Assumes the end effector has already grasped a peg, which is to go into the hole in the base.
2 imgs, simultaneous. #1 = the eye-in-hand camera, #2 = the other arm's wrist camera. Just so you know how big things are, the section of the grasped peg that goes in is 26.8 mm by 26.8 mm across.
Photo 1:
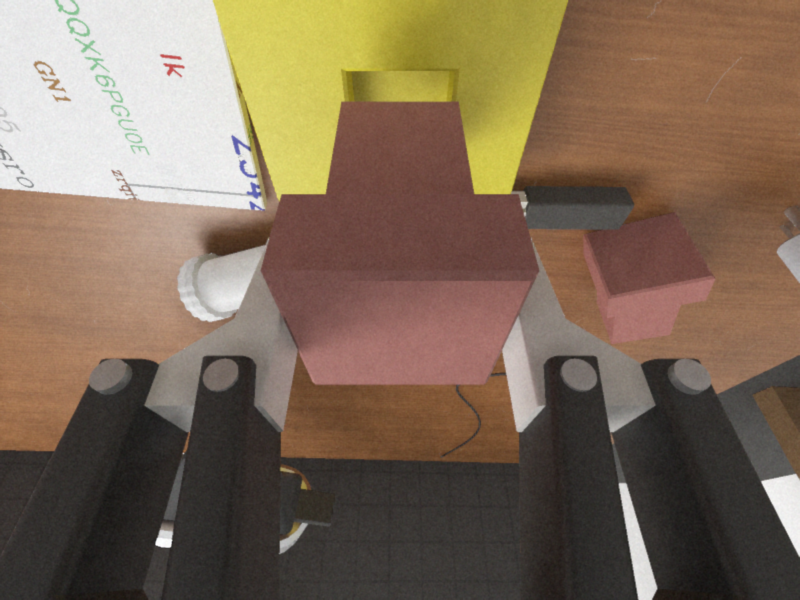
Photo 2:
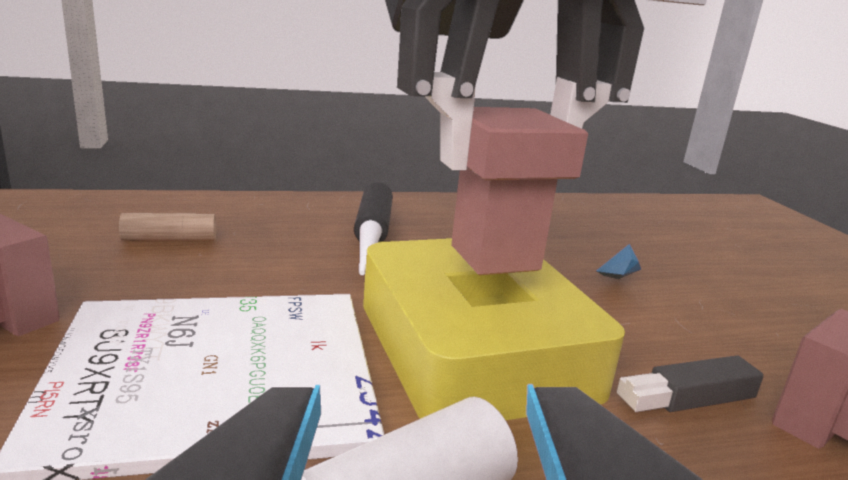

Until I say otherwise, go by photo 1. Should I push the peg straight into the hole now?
Yes. It's lined up and straight, so push it straight in.

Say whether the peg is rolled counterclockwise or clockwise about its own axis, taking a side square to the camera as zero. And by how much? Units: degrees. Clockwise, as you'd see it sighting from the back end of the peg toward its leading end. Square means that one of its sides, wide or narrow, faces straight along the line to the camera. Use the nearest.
0.0°
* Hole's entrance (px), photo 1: (400, 125)
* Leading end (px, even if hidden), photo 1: (400, 151)
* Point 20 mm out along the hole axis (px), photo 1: (400, 170)
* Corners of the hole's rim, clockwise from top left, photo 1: (345, 72), (455, 73), (444, 167), (355, 167)
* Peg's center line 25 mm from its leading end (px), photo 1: (400, 218)
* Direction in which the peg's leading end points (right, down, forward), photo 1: [0.00, -0.82, 0.58]
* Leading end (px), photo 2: (494, 259)
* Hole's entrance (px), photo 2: (490, 286)
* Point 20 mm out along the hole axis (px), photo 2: (497, 240)
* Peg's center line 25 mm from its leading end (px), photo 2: (503, 199)
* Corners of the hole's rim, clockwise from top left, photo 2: (447, 274), (506, 269), (536, 299), (473, 305)
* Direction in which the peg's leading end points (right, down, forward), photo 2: [-0.09, 0.92, 0.38]
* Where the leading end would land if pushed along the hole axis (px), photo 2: (490, 286)
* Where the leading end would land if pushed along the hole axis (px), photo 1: (400, 125)
